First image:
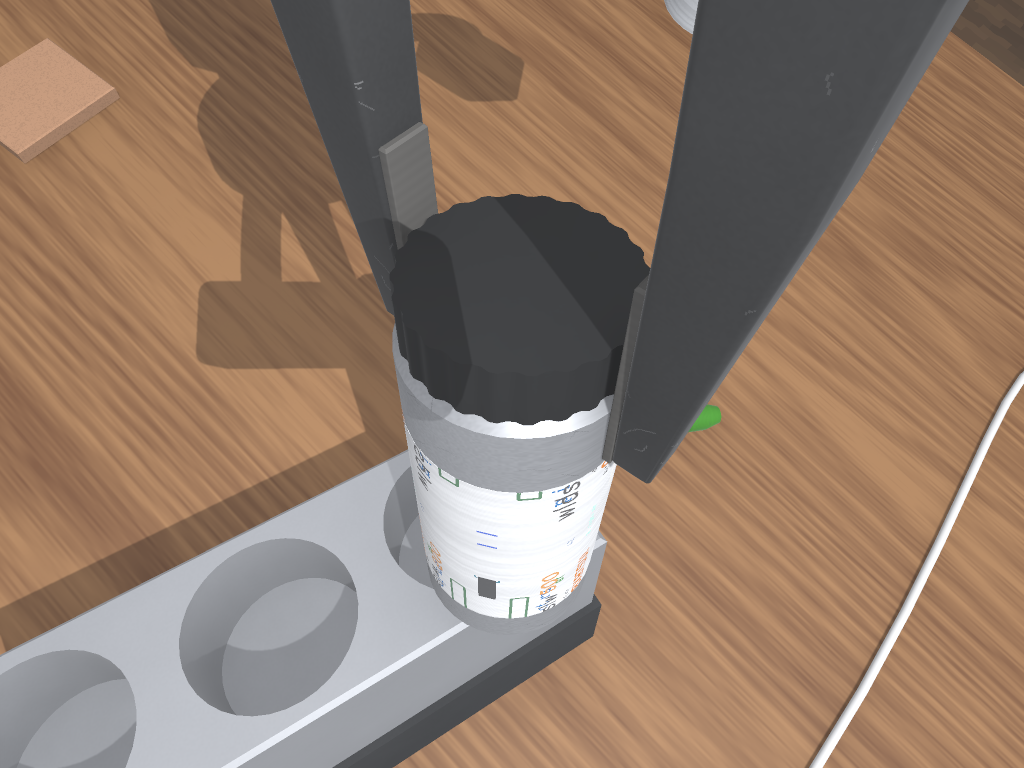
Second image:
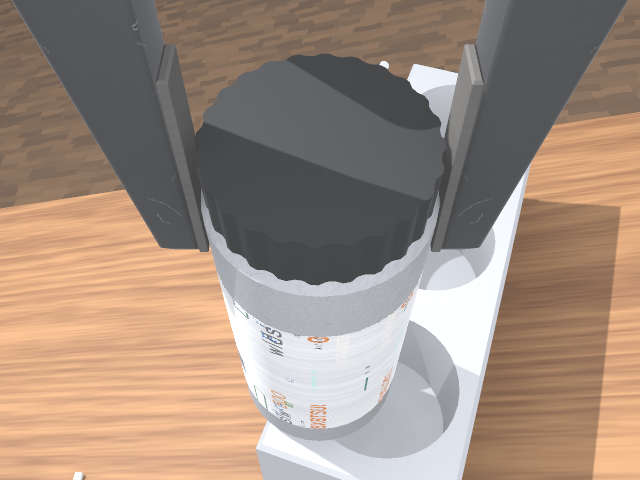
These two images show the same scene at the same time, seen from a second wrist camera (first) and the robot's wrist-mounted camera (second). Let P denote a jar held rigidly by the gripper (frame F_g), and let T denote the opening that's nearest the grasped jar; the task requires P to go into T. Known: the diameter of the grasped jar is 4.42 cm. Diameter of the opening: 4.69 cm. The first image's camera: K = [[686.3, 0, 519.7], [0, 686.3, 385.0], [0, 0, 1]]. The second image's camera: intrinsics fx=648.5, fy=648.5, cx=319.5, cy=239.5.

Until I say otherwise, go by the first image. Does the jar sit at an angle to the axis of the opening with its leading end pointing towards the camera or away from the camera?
Towards
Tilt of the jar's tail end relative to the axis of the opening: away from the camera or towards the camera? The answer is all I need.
Away
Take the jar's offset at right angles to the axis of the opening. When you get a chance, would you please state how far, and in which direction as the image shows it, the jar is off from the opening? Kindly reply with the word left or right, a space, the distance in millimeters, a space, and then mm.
right 11 mm
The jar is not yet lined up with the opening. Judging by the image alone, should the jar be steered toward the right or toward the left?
Toward the left
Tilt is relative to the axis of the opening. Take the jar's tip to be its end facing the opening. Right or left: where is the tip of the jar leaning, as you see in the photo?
left
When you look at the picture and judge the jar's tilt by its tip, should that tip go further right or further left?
The tip should go further right.
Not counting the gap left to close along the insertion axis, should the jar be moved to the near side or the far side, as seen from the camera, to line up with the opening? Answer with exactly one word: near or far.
far
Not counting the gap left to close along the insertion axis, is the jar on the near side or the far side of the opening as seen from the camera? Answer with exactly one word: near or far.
near
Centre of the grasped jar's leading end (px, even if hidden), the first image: (507, 557)
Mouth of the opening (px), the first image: (463, 514)
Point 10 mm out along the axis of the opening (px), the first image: (460, 498)
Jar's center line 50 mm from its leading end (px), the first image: (512, 461)
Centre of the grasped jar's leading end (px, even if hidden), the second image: (319, 369)
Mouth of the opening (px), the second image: (382, 381)
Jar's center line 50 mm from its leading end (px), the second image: (319, 293)
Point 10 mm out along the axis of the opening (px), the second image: (384, 367)
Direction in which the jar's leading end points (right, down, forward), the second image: [0.00, 0.53, 0.85]
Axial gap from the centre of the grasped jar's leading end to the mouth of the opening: 2 mm
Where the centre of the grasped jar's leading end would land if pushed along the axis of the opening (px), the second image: (319, 372)
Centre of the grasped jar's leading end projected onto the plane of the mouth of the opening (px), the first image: (507, 560)
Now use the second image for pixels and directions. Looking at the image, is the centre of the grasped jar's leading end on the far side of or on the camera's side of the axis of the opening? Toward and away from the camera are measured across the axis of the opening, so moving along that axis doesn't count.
Far side
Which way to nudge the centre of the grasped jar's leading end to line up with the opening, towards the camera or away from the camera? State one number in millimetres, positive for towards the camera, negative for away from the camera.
1
